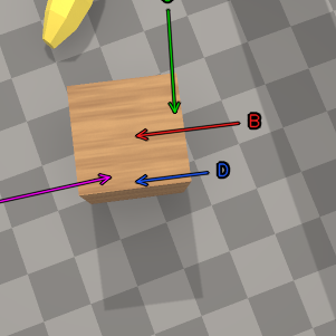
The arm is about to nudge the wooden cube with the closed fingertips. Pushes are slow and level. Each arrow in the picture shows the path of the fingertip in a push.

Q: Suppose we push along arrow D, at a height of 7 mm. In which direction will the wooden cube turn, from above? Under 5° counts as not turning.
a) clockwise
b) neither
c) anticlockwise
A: a
